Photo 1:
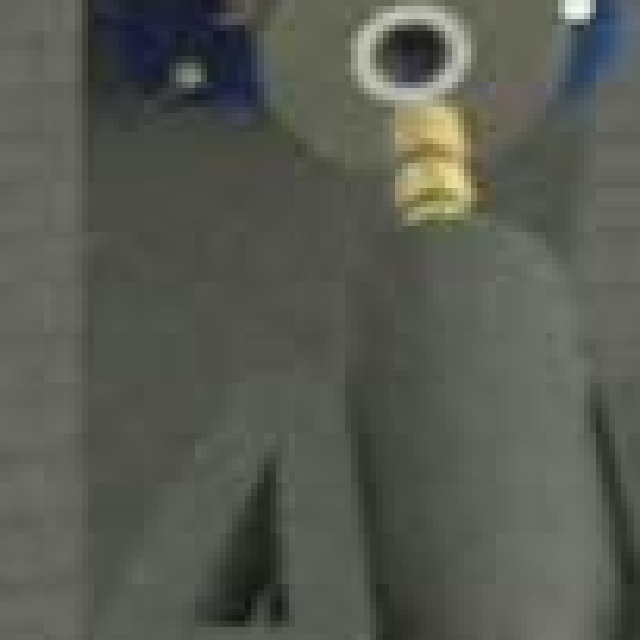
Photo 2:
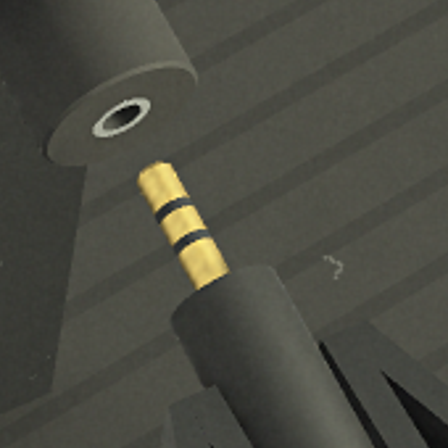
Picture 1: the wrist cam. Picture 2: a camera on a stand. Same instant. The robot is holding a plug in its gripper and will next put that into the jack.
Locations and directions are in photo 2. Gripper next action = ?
It's lined up and straight, so guide it straight in.
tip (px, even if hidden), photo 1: [421, 123]
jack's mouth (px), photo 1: [410, 54]
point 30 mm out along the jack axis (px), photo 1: [472, 460]
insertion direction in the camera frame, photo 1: [0.00, -0.68, 0.74]
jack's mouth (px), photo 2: [121, 117]
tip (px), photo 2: [151, 170]
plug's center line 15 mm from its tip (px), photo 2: [227, 308]
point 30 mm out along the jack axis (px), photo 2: [277, 393]
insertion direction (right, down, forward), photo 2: [-0.43, -0.81, 0.40]
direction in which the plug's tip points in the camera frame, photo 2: [-0.42, -0.81, 0.40]
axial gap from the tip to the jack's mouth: 6 mm
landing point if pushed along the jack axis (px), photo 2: [121, 117]
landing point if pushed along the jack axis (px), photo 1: [410, 54]
